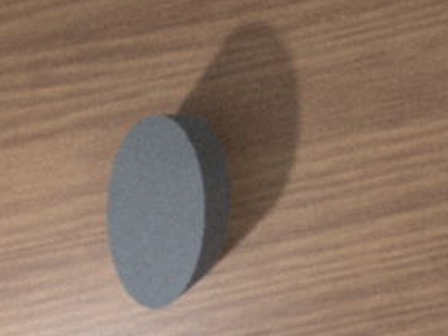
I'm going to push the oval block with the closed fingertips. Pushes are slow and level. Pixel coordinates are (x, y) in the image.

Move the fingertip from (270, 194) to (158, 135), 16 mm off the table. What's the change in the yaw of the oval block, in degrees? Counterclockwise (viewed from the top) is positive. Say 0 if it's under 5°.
40

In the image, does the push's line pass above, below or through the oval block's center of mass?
Above it

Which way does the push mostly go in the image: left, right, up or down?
left
